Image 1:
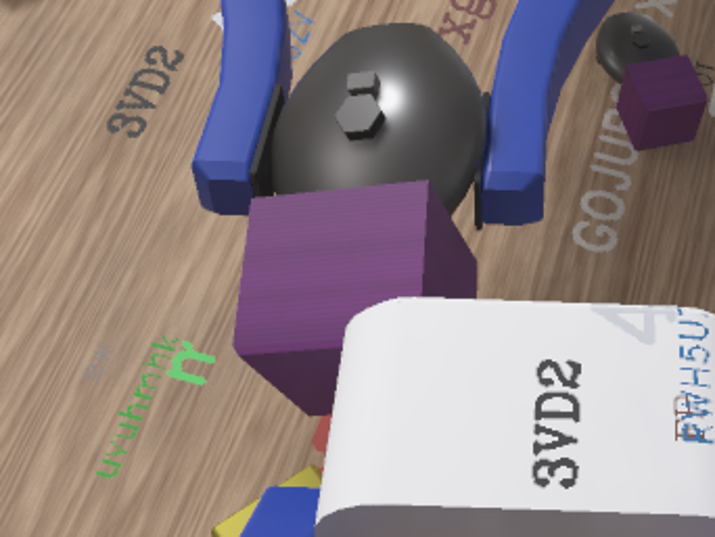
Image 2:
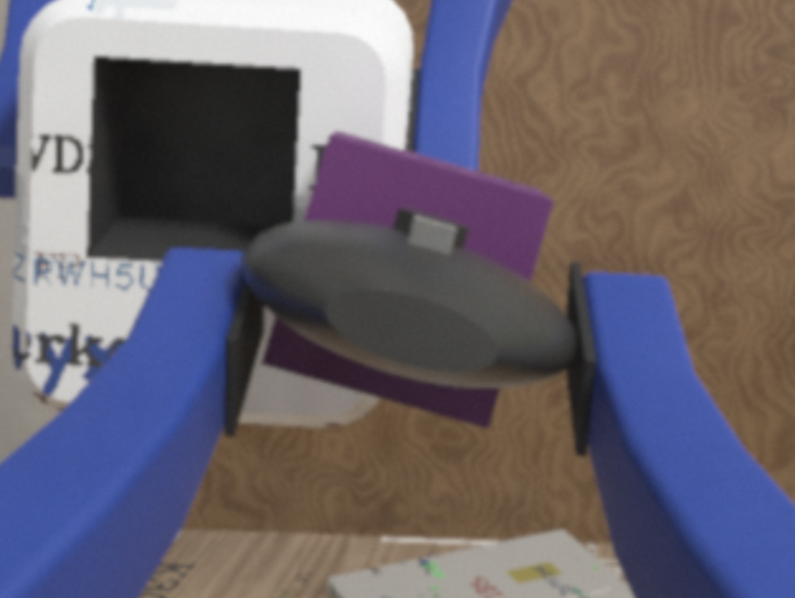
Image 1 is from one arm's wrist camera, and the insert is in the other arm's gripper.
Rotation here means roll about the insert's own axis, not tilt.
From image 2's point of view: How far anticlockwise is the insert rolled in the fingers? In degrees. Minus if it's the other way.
-13

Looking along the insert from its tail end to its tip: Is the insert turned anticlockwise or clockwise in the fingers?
Clockwise
